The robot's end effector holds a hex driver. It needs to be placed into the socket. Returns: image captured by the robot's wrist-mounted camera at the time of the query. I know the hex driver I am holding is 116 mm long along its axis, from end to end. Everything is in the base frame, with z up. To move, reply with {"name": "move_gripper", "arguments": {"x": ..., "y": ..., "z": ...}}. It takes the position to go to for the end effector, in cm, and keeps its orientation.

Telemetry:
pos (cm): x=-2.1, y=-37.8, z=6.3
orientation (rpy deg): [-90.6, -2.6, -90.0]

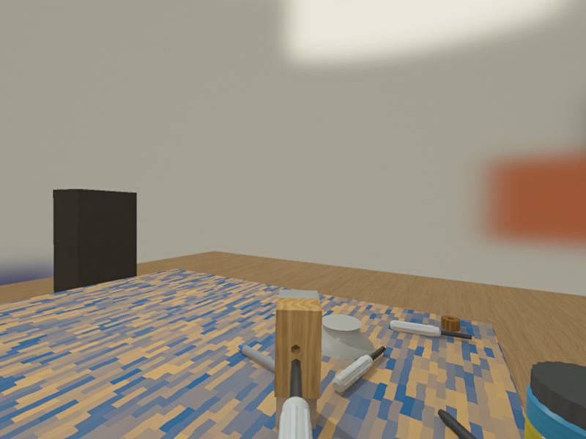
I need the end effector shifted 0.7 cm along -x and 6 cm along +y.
{"name": "move_gripper", "arguments": {"x": -2.8, "y": -31.8, "z": 6.3}}
